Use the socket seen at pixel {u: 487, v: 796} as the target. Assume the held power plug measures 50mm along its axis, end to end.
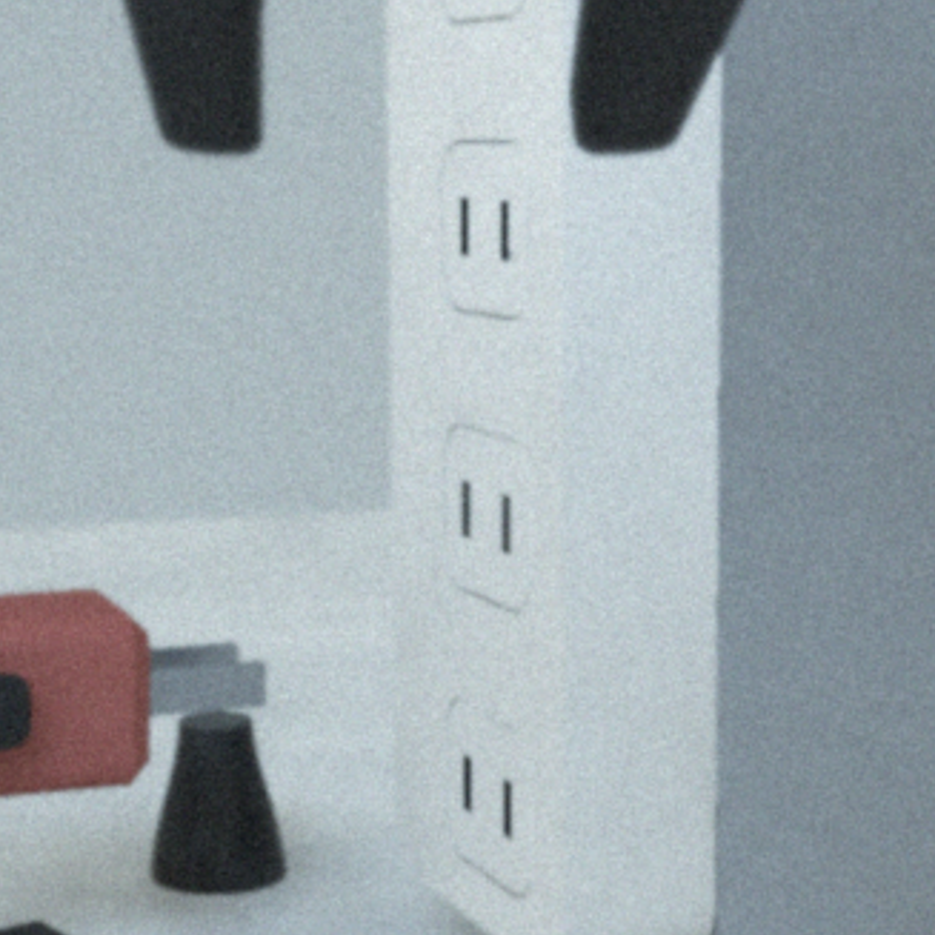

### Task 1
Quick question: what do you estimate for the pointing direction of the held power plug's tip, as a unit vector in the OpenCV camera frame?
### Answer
[0.95, -0.04, 0.31]

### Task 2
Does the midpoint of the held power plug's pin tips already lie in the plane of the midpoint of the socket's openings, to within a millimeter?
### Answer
no

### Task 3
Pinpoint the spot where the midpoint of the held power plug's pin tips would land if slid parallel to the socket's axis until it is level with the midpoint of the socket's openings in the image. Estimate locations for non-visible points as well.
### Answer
(381, 661)

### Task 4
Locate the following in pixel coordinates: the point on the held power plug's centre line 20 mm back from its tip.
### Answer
(115, 684)

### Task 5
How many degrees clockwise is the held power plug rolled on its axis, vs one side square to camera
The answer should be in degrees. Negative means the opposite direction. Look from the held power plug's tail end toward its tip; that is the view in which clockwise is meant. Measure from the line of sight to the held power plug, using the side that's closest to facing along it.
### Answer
14

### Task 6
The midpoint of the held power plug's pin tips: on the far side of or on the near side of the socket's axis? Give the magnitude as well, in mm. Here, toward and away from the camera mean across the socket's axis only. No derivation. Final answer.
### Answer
far side, 34 mm

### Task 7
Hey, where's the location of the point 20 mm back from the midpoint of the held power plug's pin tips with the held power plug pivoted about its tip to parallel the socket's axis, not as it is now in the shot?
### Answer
(116, 686)

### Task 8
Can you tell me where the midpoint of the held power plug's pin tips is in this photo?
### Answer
(251, 673)

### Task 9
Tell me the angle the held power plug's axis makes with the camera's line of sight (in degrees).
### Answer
72 degrees

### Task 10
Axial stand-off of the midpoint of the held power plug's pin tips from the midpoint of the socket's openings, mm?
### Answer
20 mm

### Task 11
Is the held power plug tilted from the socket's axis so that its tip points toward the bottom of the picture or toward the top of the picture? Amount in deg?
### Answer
down, 1 degree

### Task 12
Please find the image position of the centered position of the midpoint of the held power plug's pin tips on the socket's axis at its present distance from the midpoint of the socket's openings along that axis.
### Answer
(344, 812)
